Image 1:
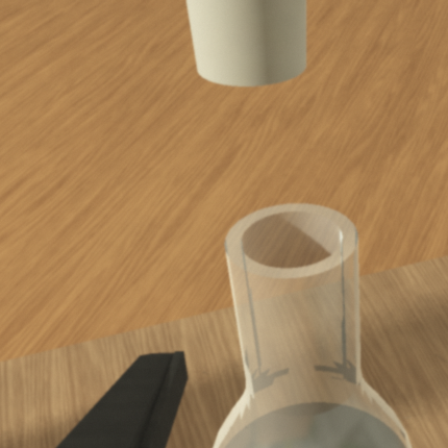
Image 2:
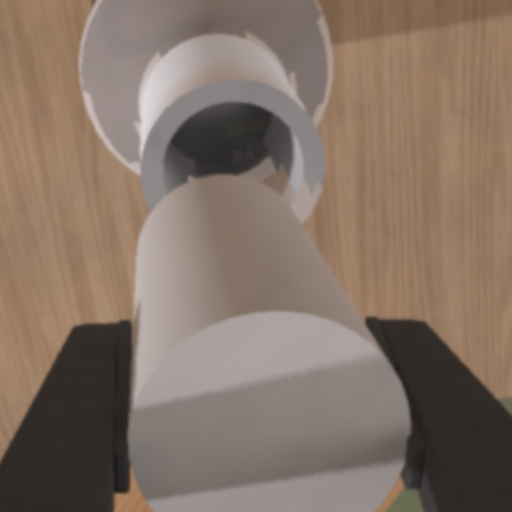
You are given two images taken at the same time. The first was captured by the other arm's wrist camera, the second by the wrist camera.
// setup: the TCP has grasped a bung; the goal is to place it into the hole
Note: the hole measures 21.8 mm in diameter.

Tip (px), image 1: (252, 66)
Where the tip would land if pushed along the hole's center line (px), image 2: (204, 162)
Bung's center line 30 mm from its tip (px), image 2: (254, 381)
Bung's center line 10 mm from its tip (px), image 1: (247, 10)
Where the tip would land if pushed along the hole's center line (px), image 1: (270, 237)
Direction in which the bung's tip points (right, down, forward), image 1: [-0.01, 0.80, 0.59]
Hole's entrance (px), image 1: (291, 238)
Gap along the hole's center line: 38 mm
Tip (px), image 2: (221, 256)
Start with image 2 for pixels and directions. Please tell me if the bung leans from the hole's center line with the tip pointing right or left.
Left
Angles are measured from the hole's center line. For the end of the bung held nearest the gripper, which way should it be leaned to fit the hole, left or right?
left
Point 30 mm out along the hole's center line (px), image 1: (280, 106)
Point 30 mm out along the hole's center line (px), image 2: (251, 242)
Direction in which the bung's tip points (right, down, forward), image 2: [-0.03, -0.34, 0.94]
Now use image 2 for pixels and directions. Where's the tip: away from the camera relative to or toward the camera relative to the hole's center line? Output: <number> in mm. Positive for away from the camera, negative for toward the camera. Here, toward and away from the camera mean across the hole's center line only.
-2
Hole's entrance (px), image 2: (232, 171)
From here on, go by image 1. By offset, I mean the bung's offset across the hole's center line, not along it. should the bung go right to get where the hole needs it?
yes
